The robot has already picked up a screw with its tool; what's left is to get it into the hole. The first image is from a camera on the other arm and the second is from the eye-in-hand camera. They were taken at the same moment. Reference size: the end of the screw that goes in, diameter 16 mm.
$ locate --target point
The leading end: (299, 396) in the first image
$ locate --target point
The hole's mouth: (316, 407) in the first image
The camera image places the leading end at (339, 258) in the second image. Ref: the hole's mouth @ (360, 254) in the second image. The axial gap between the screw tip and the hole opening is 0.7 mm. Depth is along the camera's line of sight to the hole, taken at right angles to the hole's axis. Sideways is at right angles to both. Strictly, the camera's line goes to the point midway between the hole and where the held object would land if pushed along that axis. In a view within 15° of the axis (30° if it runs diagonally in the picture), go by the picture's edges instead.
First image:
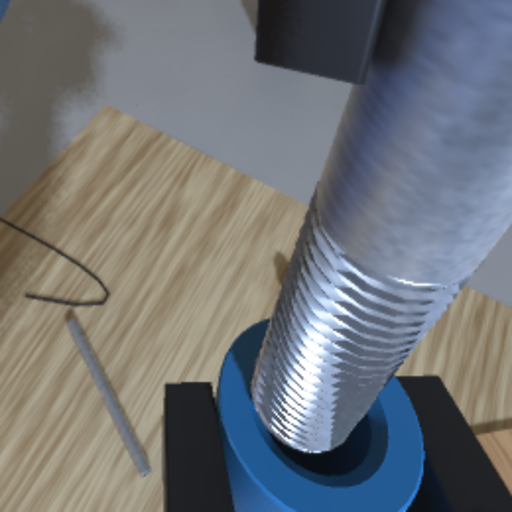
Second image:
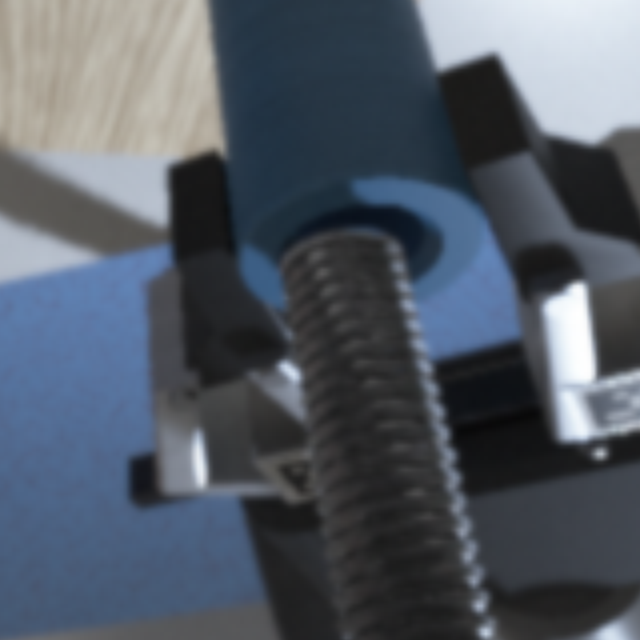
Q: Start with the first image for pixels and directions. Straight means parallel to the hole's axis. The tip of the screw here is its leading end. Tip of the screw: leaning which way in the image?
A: Left

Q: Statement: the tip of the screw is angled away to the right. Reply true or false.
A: false

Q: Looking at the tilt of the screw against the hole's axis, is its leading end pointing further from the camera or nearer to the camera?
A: further

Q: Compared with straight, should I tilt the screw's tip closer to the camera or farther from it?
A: Closer to the camera.

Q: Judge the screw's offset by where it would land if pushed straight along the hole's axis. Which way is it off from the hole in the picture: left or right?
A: Left

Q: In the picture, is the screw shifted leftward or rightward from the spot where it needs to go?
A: It's shifted leftward.
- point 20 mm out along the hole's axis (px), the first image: (343, 346)
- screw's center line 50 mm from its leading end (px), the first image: (387, 229)
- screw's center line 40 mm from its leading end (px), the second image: (405, 580)
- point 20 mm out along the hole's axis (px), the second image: (389, 394)
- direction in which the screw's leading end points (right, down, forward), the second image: [-0.04, -0.80, 0.59]
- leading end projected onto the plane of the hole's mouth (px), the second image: (338, 254)
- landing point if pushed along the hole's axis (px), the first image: (298, 398)
